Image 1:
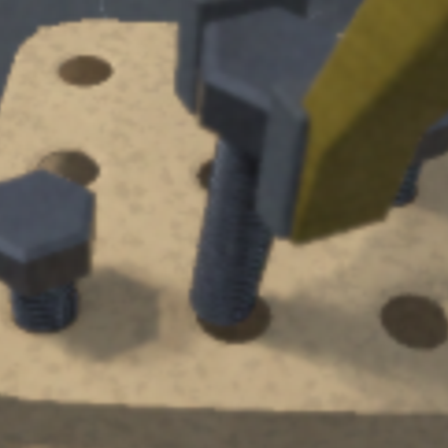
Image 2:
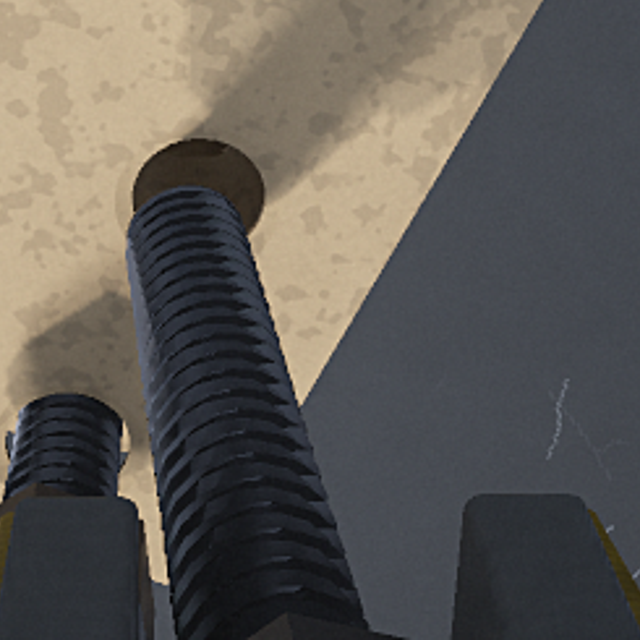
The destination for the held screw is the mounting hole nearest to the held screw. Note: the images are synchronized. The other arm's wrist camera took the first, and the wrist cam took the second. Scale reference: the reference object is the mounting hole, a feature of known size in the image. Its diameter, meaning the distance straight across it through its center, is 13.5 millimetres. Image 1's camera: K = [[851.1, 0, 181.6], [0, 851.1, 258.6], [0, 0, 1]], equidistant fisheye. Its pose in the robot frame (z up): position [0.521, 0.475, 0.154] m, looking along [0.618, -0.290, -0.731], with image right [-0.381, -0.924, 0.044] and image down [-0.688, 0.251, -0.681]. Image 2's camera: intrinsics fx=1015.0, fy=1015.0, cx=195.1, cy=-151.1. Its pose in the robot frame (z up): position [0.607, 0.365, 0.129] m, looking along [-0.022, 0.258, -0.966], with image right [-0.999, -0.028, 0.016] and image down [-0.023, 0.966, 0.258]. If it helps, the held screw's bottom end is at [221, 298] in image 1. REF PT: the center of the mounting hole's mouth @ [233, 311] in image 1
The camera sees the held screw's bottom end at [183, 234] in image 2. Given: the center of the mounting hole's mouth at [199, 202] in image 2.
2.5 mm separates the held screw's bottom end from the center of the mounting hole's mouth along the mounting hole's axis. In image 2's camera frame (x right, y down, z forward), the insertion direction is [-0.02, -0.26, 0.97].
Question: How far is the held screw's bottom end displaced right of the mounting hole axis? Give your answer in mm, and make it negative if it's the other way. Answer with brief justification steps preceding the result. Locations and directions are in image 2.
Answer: Tip at [183, 234], mounting hole at [199, 202]
Gap along the axis ≈ 2.5 mm
Pushed straight in, it lands at [183, 218]
Its miss has a component of 15.4 px left
Scale that way ≈ 9.93 px/mm
Offset = 15.4 / 9.93 = 1.6 mm
Final answer: -1.6
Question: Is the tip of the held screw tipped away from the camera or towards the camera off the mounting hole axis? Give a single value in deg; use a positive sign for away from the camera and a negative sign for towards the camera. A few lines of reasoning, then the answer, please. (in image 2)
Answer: If it were straight, the held screw would be seen about 36° from end-on
It's seen about 36° from end-on
Its rear end leans 36 - 36 = 0°
Final answer: 0
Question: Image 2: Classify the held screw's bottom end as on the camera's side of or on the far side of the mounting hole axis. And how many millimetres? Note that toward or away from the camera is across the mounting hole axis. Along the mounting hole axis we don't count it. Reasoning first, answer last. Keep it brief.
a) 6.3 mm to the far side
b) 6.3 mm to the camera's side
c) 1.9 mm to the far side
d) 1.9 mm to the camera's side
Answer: Image 2: tip at [183, 234], mounting hole at [199, 202]
Image 1: tip at [221, 298], mounting hole at [233, 311]
Let g be the gap along the axis, d the offset away from image 2's camera, and s the offset to the right in image 2
s ≈ -1.6 mm
In image 2 it looks 2.9 mm out along the axis: 0.56 g + 0.83 d + 0.01 s = 2.9
In image 1 it looks 1.8 mm out along the axis: 0.64 g - 0.42 d - 0.64 s = 1.8
Solving: g = 2.4 mm, d = 1.9 mm
Final answer: c
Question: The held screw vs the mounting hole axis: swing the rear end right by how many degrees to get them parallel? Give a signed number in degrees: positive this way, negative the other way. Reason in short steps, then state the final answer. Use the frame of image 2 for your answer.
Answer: Tip at [183, 234]
30 mm back along its center line: [241, 498]
If it were straight, that would be at [185, 501]
The difference has a component of 55.7 px right
At about 14.25 px/mm, that's 55.7 / 14.25 = 3.9 mm
Its rear end leans asin(3.9 / 30) = 7° that way, so its tip points left
Final answer: -7
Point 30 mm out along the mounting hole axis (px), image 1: [251, 184]
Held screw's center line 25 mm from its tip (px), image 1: [243, 207]
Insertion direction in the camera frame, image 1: [-0.04, 0.68, 0.73]
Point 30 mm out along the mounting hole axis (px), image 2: [206, 450]
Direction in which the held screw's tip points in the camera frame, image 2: [-0.15, -0.26, 0.96]
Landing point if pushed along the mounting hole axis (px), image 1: [220, 308]
